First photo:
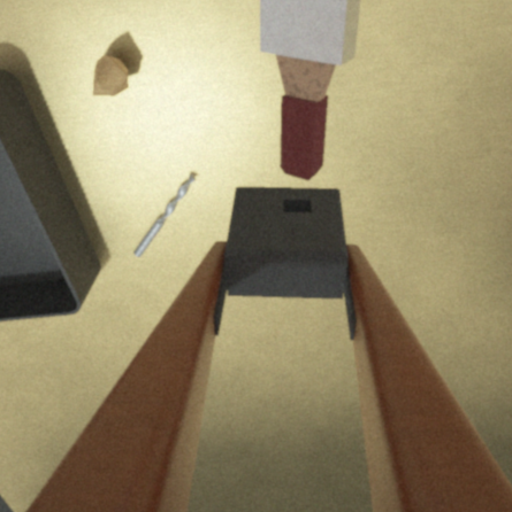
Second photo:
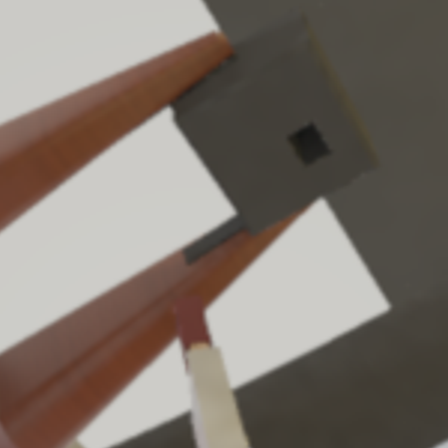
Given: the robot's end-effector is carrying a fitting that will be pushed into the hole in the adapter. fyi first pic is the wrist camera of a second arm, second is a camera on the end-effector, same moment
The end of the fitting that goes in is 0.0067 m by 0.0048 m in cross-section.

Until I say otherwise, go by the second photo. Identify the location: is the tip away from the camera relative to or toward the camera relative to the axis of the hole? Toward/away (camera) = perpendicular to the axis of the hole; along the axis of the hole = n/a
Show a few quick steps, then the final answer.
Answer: The second photo: tip at (187, 308), hole at (309, 145)
The first photo: tip at (301, 173), hole at (297, 205)
Let g be the gap along the axis, d the offset away from the second photo's camera, and s the offset to the right in the second photo
s ≈ -27.2 mm
In the second photo it looks 20.6 mm out along the axis: 0.49 g + 0.86 d + 0.11 s = 20.6
In the first photo it looks 6.0 mm out along the axis: 0.79 g - 0.21 d + 0.57 s = 6.0
Solving: g = 30.0 mm, d = 10.4 mm
=> away
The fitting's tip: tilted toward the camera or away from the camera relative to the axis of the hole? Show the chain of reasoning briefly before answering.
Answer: If it were straight, the fitting would be seen about 37° from end-on
It's seen about 35° from end-on
Its tail end leans 37 - 35 = 2° toward the camera, so its tip points away from the camera
=> away
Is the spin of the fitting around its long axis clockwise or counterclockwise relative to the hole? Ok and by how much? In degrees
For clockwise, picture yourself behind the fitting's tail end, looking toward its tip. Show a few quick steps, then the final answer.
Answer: Across its tip, its midline runs from (177, 310) to (197, 307)
Matched to the hole, that would run from (179, 314) to (196, 303)
So it's rolled about 29° clockwise
=> clockwise, 29 degrees
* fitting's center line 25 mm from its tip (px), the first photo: (307, 36)
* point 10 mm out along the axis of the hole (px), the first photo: (298, 175)
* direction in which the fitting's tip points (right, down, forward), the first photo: [-0.01, 0.83, 0.55]
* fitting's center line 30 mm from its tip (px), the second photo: (213, 415)
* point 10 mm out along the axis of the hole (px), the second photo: (316, 171)
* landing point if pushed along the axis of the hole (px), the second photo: (179, 218)
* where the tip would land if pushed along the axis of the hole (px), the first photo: (296, 283)
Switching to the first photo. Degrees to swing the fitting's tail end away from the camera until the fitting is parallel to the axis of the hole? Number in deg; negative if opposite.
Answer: -5
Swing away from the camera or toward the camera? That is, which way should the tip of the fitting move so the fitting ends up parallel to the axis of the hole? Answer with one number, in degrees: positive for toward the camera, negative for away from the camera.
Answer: -5
